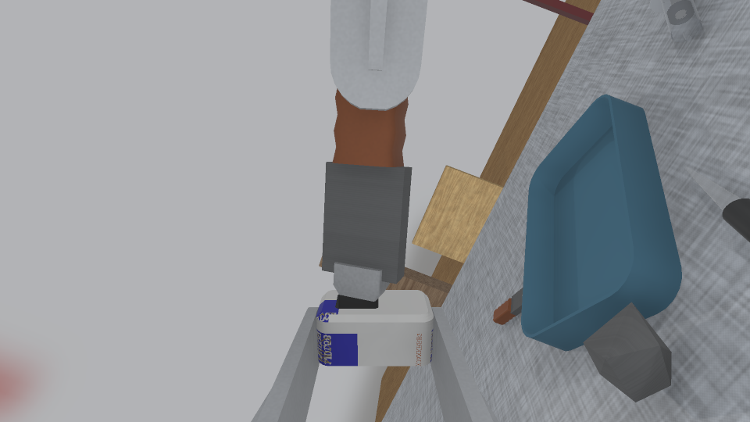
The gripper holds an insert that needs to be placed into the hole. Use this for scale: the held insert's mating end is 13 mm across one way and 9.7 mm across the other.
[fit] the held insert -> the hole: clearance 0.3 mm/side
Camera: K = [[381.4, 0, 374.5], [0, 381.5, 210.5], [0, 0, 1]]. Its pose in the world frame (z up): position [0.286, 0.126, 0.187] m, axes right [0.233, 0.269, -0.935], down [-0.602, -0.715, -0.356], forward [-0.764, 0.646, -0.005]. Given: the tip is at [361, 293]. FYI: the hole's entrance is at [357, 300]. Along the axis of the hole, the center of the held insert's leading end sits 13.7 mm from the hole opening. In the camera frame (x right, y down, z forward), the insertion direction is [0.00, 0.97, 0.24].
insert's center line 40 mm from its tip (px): [370, 142]
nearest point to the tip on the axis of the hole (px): [357, 262]
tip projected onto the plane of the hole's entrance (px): [362, 338]

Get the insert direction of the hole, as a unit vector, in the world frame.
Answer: [-0.77, -0.54, -0.35]

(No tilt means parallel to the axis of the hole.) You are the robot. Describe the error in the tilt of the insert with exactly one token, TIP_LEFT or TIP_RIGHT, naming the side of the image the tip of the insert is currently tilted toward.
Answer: TIP_LEFT

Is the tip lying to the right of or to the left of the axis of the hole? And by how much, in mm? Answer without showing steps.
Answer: right, 1.3 mm

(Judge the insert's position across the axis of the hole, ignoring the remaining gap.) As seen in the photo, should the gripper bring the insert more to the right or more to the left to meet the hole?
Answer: It should bring it more to the left.

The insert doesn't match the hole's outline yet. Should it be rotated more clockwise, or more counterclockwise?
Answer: It should be rotated more counterclockwise.

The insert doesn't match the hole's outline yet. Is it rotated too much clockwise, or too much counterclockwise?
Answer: It's rotated too much clockwise.

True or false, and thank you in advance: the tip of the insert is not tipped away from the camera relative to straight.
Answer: True

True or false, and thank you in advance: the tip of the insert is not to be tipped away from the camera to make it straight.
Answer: False

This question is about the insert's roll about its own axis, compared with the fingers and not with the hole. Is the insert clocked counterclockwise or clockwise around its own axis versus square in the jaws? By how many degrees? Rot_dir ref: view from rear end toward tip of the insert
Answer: clockwise, 20 degrees

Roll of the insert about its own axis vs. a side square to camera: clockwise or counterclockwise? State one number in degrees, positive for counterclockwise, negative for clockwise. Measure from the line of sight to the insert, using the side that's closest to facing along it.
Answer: -21

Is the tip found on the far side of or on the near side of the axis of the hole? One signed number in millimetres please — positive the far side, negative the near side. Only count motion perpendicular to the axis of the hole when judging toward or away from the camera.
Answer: -22.4

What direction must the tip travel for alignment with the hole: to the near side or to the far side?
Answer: far side

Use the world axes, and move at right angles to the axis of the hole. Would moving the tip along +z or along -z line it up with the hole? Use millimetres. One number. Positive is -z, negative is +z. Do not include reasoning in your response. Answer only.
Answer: -3.9
